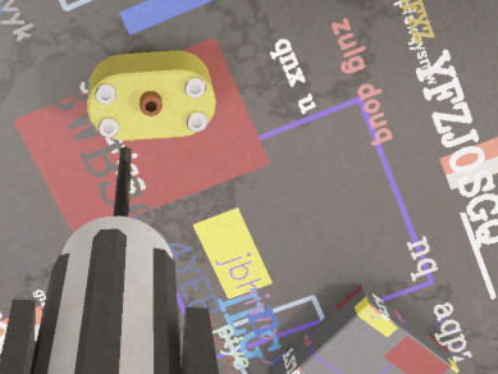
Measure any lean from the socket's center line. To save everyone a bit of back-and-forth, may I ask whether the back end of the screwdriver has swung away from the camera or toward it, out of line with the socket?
Toward
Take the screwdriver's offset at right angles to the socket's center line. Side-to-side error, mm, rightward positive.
-6.9 mm
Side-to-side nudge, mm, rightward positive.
6.9 mm
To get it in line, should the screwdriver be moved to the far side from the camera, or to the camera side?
To the far side from the camera, 4.7 mm.
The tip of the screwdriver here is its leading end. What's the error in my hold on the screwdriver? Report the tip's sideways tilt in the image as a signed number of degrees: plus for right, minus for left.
2°
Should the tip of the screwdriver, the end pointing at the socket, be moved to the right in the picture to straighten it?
No
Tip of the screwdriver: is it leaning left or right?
Right.
